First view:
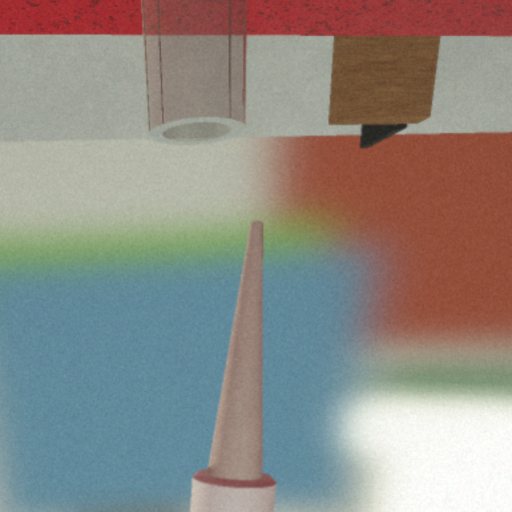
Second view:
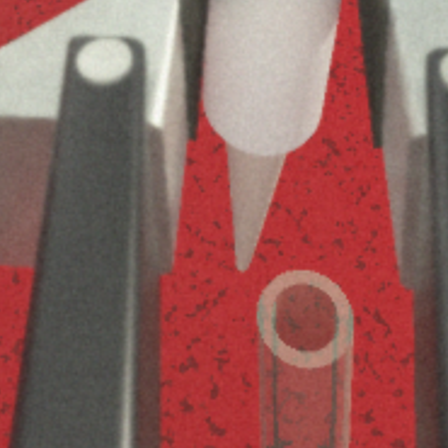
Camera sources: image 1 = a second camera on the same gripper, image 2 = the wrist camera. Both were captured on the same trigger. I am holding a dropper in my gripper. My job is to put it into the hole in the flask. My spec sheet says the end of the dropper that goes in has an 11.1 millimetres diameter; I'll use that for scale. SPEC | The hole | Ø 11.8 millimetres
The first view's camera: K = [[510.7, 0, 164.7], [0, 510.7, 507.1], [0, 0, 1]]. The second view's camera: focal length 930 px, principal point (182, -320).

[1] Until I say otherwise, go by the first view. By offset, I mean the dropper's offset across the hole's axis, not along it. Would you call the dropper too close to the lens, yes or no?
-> Yes

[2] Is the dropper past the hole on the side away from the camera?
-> No

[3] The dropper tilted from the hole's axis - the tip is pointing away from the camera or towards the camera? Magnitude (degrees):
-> 9 degrees away

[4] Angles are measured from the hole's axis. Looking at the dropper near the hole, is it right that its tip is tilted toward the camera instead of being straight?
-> No
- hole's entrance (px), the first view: (196, 132)
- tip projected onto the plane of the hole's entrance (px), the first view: (258, 125)
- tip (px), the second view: (242, 264)
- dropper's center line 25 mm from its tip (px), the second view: (252, 183)
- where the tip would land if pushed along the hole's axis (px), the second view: (244, 320)

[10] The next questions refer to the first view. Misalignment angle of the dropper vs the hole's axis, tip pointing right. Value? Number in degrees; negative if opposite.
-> 5

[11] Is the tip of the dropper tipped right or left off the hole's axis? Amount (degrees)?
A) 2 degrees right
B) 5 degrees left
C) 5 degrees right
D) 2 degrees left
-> C
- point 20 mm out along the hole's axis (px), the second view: (305, 239)
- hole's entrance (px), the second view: (305, 316)
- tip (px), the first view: (256, 222)
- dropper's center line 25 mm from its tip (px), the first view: (244, 365)
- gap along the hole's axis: 14.6 mm
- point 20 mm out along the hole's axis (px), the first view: (199, 259)
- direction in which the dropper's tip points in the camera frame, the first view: [0.05, -0.97, -0.25]

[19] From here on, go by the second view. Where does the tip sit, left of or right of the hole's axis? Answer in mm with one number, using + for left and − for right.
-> 10.6

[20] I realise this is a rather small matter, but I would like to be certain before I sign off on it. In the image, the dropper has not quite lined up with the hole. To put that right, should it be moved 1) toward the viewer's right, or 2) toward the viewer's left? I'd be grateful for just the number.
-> 1

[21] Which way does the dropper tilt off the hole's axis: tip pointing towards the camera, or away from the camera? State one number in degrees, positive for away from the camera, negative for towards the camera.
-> 9

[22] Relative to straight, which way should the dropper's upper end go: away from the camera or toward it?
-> Its upper end should go away from the camera.
